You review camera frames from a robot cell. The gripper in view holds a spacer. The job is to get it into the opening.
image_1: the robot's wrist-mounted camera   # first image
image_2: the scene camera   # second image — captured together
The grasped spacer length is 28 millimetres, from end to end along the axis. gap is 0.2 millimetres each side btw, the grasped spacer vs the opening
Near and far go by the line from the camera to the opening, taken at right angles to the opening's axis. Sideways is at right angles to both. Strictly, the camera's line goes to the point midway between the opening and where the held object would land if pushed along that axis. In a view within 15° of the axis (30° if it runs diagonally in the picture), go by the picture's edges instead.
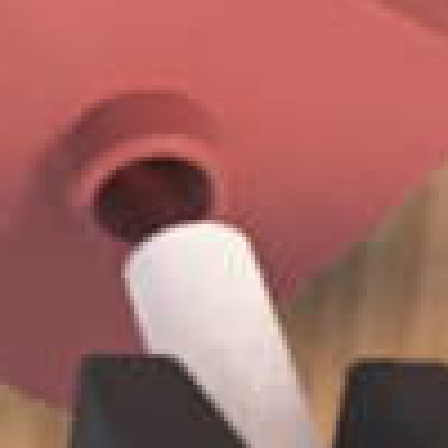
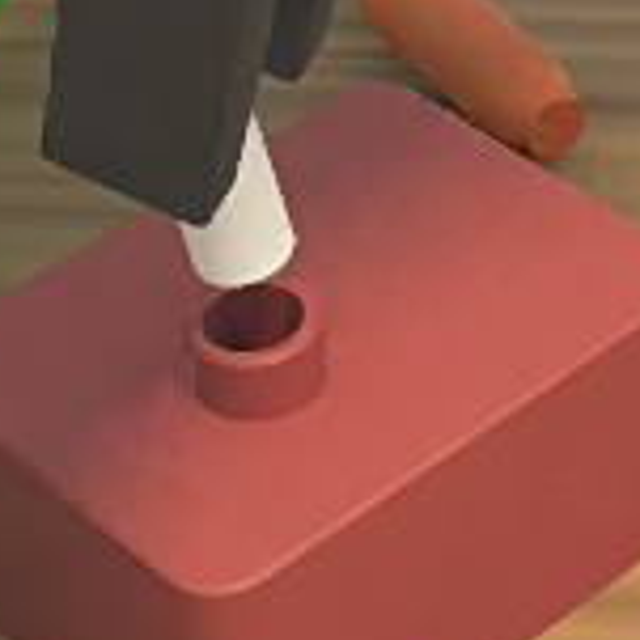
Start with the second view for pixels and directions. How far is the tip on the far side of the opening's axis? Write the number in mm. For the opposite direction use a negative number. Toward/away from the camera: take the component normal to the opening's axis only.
-1.1
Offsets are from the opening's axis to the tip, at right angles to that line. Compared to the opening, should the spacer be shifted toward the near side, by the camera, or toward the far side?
Toward the far side, 1.1 mm.
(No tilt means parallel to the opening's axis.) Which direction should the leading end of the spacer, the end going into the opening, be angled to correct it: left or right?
left
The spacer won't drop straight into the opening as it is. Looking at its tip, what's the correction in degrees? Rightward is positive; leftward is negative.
-8°
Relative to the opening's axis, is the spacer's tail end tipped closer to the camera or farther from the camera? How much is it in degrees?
closer, 1°
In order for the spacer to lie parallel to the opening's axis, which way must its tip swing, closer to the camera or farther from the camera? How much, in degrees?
closer, 1°
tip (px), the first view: [187, 264]
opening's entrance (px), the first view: [153, 200]
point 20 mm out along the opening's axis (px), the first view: [206, 395]
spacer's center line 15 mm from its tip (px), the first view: [245, 436]
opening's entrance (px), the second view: [253, 318]
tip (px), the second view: [244, 250]
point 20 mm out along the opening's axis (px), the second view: [222, 118]
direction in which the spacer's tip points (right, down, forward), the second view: [0.21, 0.83, 0.52]
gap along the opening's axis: 7.7 mm
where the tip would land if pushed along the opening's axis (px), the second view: [255, 326]
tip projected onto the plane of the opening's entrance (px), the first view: [167, 194]
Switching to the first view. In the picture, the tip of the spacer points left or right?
left
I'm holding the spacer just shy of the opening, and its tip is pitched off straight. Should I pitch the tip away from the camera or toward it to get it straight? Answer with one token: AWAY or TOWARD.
AWAY
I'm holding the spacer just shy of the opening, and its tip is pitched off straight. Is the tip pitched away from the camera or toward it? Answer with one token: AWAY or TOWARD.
TOWARD
